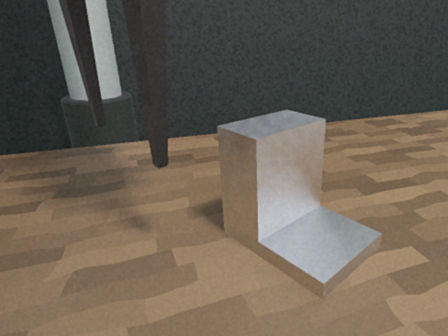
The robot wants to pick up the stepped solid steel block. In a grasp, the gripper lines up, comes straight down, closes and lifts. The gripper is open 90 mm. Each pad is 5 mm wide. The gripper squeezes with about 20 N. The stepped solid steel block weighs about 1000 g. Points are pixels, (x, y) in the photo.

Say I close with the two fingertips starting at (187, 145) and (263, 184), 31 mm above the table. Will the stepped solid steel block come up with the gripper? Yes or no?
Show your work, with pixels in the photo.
Way in: a finger hits the stepped solid steel block at (266, 125).
Answer: No
